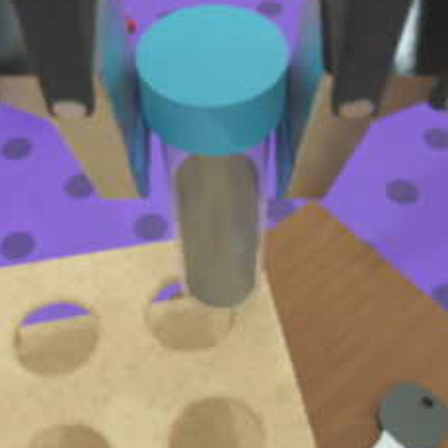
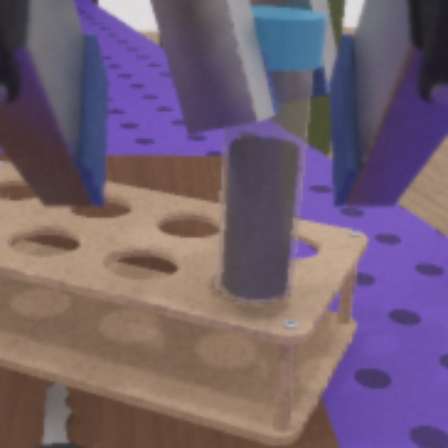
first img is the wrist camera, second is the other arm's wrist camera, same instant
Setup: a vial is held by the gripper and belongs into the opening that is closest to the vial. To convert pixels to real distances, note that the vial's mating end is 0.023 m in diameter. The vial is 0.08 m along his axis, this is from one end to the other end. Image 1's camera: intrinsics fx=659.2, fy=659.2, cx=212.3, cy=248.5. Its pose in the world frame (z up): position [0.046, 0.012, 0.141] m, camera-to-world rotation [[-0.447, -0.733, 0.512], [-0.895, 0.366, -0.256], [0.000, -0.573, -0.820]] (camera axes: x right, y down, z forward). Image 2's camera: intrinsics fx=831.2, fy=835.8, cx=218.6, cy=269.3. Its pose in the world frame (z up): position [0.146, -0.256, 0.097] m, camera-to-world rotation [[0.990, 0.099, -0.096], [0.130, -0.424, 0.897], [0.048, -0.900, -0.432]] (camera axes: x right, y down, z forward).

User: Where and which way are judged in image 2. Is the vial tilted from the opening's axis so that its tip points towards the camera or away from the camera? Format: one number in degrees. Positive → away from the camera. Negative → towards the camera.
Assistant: -2

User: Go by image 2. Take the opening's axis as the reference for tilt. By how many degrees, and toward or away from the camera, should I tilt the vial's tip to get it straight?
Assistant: 2 degrees, away from the camera.

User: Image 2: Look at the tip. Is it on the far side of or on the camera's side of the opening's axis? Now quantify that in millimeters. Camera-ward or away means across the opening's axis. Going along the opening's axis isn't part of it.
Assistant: Camera's side, 11 mm

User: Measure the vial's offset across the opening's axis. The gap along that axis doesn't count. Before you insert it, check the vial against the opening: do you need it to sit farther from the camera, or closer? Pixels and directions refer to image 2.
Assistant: Farther

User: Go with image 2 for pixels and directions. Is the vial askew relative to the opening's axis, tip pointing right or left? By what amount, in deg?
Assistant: 0°
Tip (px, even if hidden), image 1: (221, 280)
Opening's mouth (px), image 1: (189, 311)
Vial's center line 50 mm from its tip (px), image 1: (216, 161)
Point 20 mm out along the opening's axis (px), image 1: (186, 272)
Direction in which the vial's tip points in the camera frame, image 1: [0.03, 0.56, 0.83]
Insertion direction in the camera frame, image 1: [0.00, 0.57, 0.82]
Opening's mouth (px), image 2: (248, 286)
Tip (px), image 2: (253, 289)
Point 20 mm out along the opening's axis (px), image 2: (252, 227)
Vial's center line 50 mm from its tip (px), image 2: (266, 124)
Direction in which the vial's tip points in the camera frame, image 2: [-0.05, 0.92, 0.40]
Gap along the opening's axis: 5 mm
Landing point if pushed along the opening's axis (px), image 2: (252, 303)
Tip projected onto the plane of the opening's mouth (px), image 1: (220, 289)
